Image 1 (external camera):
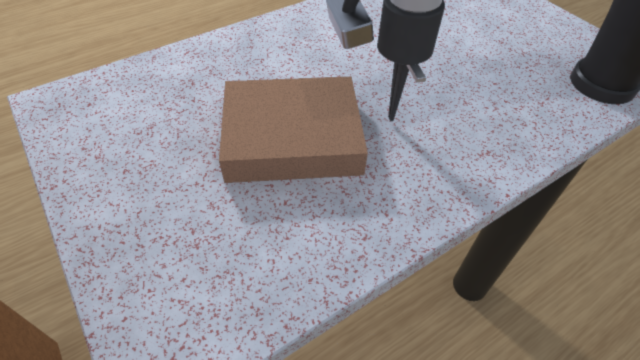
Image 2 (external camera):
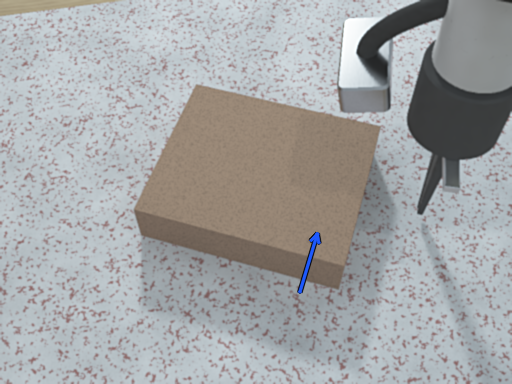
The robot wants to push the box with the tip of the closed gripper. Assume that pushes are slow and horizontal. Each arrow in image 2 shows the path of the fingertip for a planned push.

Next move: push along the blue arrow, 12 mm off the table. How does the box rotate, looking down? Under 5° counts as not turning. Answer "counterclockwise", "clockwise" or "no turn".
counterclockwise

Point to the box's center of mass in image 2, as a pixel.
[262, 180]
